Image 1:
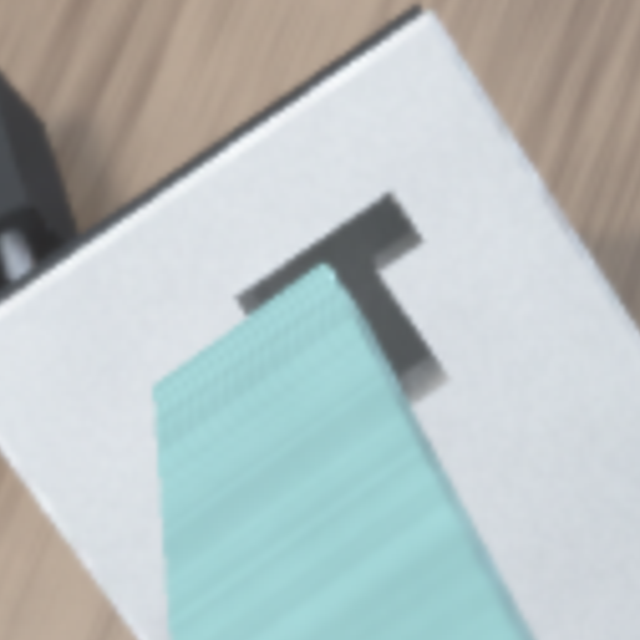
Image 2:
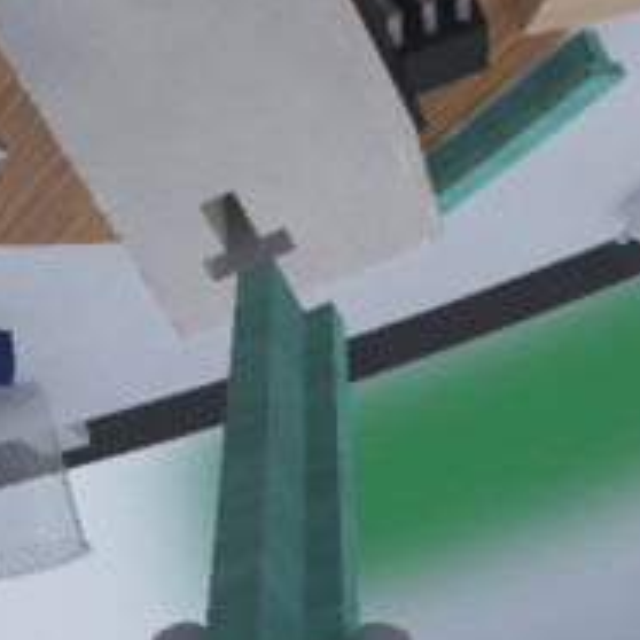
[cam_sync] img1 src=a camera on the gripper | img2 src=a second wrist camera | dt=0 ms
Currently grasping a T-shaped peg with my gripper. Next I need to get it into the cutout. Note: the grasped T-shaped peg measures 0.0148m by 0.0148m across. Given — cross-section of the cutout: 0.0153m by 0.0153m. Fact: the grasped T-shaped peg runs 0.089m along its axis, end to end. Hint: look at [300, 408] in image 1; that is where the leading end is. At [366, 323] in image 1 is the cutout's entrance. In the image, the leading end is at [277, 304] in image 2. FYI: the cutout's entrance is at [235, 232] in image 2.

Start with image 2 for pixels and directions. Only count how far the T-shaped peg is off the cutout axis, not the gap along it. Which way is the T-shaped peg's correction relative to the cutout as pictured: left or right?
Left

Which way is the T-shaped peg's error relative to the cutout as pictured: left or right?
Right

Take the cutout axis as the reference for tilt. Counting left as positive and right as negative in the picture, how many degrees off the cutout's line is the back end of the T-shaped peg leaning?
3°

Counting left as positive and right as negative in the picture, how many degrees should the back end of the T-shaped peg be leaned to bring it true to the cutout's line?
-3°

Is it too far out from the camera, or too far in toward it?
Too far in toward the camera, 3 mm.

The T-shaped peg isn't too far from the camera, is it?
No, it isn't.

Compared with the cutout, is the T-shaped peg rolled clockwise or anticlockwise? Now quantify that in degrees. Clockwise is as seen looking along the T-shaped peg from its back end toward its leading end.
Anticlockwise, 1°

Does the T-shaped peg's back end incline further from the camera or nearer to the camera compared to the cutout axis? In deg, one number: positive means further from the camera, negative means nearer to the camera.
-7

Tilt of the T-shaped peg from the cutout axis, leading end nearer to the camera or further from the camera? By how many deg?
Further, 7°
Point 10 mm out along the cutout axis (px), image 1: [368, 332]
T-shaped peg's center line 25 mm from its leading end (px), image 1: [329, 495]
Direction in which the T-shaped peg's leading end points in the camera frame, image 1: [-0.15, -0.32, 0.94]
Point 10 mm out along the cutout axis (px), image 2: [237, 267]
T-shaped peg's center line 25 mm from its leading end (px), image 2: [275, 397]
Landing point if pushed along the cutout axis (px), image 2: [270, 214]
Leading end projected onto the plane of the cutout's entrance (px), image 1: [302, 376]

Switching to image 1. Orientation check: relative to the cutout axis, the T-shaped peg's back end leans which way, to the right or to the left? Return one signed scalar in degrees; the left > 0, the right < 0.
-4

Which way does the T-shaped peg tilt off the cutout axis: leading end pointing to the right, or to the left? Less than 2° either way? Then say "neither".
Left
